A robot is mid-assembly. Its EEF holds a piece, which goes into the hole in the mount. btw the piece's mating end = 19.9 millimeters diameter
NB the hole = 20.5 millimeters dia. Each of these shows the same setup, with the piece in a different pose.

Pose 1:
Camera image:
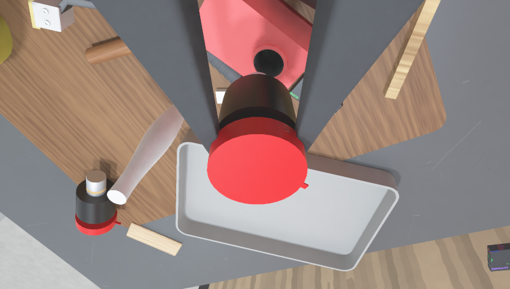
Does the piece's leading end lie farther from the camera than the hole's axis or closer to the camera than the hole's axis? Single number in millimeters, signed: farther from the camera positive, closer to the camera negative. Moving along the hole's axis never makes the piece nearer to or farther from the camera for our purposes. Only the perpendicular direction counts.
1.9

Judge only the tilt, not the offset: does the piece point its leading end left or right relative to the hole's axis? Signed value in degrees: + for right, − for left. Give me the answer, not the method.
-12

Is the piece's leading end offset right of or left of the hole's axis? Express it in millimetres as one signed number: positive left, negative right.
1.3
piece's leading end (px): [257, 85]
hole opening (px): [268, 63]
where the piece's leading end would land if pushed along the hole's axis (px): [265, 65]
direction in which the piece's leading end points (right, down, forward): [0.00, -0.66, 0.75]

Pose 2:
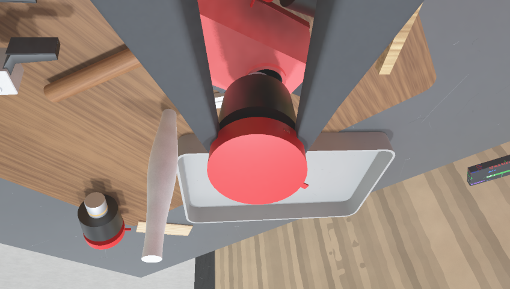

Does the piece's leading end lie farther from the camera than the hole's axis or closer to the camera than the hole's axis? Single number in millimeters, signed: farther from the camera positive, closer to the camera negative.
0.1

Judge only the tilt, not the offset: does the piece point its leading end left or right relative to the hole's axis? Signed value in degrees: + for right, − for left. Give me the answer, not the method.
1

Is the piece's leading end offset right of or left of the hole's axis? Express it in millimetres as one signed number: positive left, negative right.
5.3
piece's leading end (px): [257, 85]
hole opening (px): [265, 81]
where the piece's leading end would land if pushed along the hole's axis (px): [257, 82]
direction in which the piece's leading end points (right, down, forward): [0.00, -0.66, 0.75]

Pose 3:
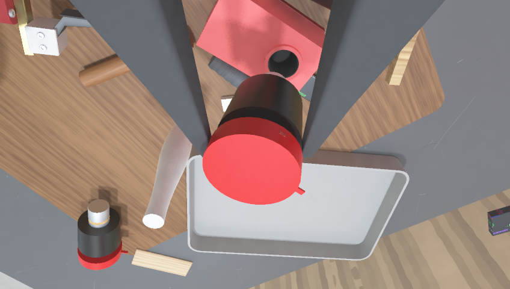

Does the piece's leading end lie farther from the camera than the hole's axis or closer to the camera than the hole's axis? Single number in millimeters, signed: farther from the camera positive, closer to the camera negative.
0.7

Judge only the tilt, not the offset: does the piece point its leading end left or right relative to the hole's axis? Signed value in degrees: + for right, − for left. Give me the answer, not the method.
7

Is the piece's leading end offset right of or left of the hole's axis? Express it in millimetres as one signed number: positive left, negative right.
7.0
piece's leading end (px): [272, 85]
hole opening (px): [283, 64]
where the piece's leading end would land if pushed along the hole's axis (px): [273, 65]
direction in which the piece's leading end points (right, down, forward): [0.17, -0.66, 0.73]

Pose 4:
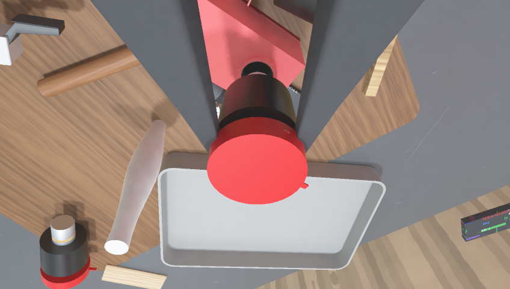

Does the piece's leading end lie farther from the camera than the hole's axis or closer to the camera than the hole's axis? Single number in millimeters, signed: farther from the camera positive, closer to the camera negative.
0.0

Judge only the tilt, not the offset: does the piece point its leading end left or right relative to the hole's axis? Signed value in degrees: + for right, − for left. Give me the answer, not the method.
0

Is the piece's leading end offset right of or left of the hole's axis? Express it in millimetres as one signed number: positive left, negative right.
0.0
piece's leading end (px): [257, 85]
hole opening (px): [257, 76]
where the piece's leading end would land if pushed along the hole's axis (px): [257, 76]
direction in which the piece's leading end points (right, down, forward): [0.00, -0.66, 0.75]
